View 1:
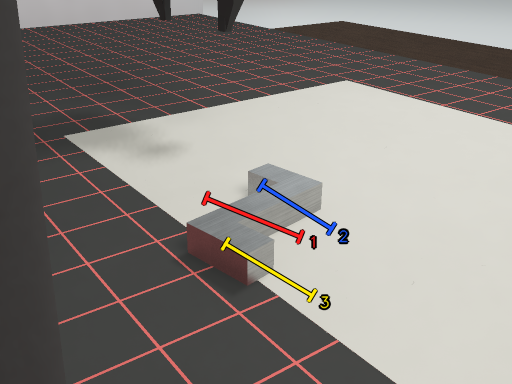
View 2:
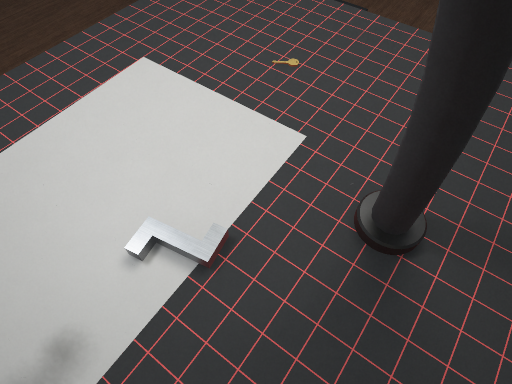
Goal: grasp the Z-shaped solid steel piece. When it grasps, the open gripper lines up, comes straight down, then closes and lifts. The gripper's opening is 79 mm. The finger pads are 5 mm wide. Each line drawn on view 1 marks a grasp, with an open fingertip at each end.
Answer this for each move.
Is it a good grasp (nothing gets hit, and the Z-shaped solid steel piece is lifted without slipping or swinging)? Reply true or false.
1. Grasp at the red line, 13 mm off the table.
true
